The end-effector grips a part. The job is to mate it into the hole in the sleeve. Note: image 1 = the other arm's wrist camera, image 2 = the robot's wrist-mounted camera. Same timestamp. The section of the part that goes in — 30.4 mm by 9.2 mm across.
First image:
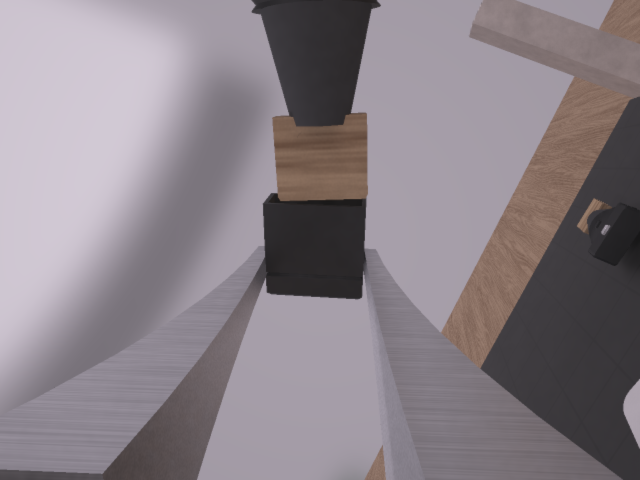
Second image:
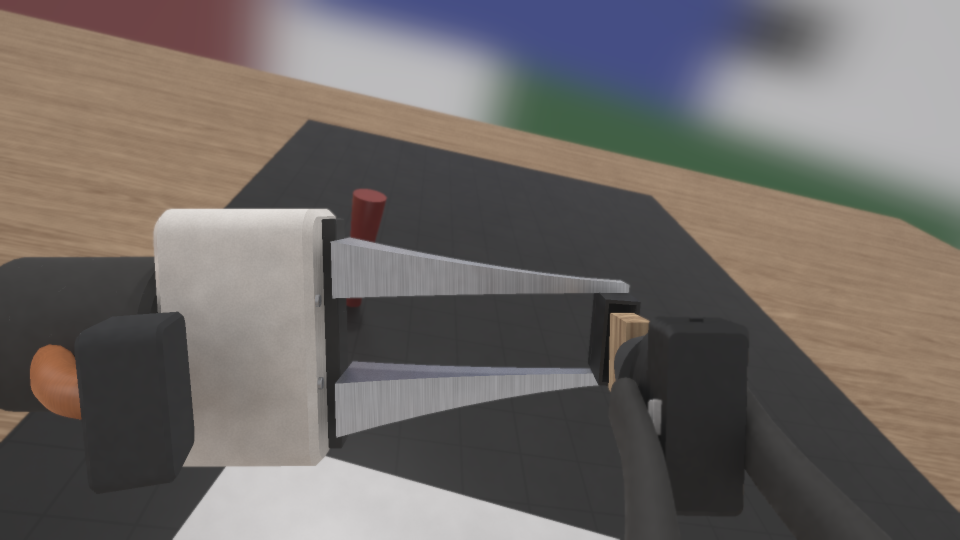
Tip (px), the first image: [323, 196]
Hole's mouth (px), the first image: [316, 199]
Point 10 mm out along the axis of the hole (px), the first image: [316, 171]
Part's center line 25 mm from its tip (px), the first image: [320, 122]
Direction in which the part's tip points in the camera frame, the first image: [0.04, 0.95, 0.32]
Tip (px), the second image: [620, 350]
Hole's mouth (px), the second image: [619, 343]
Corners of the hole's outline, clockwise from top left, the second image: [609, 303], [636, 305], [629, 384], [602, 381]
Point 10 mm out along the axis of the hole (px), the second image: [624, 349]
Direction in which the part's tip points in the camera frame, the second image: [0.02, -0.05, 1.00]
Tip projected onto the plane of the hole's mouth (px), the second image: [620, 350]
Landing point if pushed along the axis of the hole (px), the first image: [323, 199]

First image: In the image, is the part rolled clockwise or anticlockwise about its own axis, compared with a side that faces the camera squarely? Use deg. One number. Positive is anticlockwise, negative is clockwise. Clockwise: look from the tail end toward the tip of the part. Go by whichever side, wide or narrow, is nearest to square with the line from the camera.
-3

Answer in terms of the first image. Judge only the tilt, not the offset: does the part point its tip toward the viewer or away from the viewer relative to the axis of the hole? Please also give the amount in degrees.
Toward, 3°

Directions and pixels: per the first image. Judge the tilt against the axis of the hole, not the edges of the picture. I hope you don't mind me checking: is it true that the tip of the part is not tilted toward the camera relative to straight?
No

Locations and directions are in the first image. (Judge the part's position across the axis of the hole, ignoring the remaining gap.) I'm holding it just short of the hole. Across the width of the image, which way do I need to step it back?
To the left.

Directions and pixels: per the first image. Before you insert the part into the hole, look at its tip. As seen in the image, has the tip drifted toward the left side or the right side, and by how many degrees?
The right side, 3 degrees

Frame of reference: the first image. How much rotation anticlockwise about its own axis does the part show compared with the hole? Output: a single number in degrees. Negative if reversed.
3
